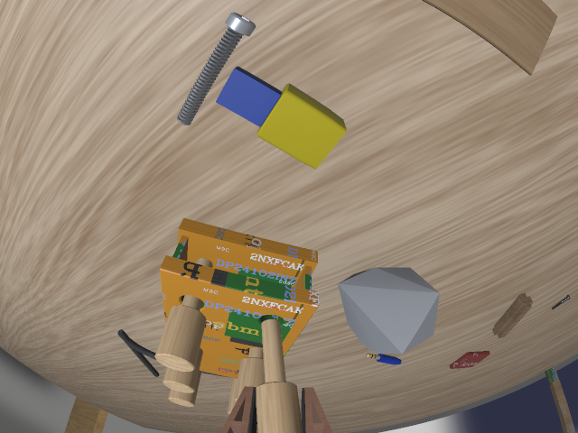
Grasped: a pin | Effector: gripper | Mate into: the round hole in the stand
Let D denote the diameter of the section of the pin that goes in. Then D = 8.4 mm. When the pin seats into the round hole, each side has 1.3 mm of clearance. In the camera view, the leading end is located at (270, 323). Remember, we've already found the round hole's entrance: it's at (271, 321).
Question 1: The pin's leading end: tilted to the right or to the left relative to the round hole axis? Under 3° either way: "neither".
left
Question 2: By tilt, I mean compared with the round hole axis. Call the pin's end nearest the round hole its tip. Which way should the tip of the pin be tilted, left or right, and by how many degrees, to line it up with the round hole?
Right, 8.5 degrees
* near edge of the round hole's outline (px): (272, 315)
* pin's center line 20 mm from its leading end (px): (273, 363)
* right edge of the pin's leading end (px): (278, 322)
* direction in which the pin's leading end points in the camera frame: [-0.11, -0.60, 0.79]
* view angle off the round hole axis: 59.6°
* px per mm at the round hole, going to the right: 2.2
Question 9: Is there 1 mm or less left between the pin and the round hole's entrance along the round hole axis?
yes
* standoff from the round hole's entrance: 0.7 mm
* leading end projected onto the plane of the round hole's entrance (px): (270, 321)
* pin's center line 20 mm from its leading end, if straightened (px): (266, 363)
